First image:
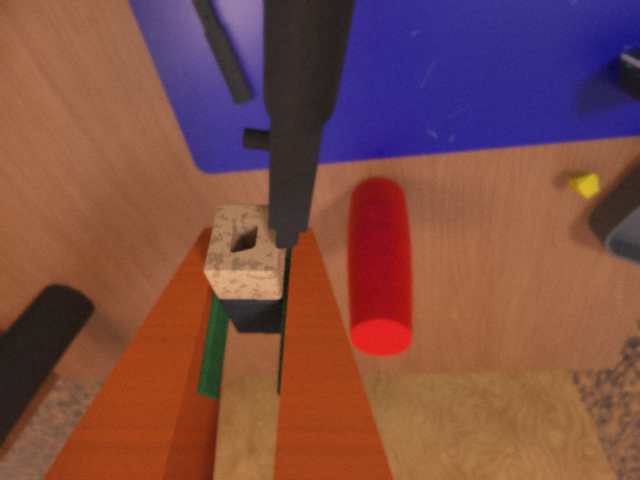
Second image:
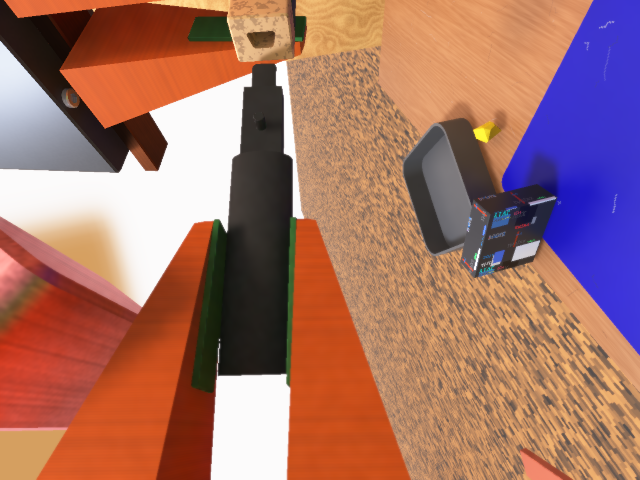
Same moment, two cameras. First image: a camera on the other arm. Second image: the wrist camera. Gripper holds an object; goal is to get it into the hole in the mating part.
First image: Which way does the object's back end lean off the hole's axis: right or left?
Right

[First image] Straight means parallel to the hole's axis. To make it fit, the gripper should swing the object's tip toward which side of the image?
Right

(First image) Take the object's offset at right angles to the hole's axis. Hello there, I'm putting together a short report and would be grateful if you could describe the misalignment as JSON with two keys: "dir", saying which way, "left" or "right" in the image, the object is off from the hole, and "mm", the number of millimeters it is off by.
{"dir": "right", "mm": 6.2}

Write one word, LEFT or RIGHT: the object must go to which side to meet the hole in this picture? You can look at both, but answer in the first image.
LEFT

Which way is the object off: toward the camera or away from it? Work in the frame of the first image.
Toward the camera, 2.3 mm.

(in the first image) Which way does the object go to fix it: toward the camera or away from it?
Away from the camera, 2.3 mm.

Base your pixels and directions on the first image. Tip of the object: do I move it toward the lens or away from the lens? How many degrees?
Toward the lens, 2°

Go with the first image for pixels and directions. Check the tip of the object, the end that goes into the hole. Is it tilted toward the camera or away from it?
Away from it
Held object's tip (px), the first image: x=287, y=237
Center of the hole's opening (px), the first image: x=244, y=235
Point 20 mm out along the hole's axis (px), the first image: x=210, y=128
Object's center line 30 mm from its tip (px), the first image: x=306, y=32
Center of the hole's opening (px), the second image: x=262, y=40
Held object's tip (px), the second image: x=265, y=67
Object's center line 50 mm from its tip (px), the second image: x=258, y=278
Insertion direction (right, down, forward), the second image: [-0.01, -0.89, 0.46]
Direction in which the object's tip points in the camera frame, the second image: [-0.02, -0.94, 0.33]
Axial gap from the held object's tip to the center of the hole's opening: 0.3 mm
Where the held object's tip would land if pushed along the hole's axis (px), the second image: x=265, y=66
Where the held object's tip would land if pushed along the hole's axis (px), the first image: x=288, y=238

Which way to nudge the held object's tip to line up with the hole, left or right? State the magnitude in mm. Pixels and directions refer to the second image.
Left, 1.3 mm

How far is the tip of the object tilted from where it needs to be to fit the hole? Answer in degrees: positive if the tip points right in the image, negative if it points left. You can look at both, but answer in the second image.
-2°
